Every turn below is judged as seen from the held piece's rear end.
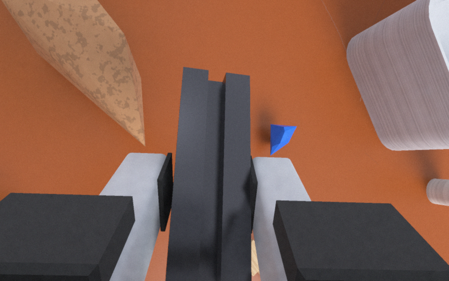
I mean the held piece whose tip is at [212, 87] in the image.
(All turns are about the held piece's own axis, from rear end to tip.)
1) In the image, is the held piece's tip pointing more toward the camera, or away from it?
Away
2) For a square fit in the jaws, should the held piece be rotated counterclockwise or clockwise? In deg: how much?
Counterclockwise, 9°
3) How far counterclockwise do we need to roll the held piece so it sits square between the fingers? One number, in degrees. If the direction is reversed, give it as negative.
9
